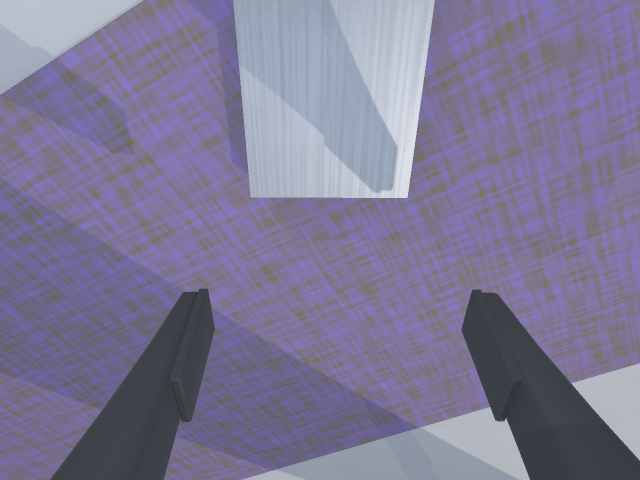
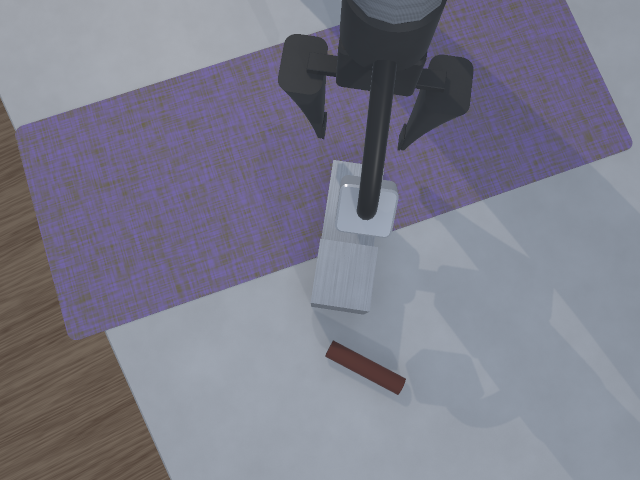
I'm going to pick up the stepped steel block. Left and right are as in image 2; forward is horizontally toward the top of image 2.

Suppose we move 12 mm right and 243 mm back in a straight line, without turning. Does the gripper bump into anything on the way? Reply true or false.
true
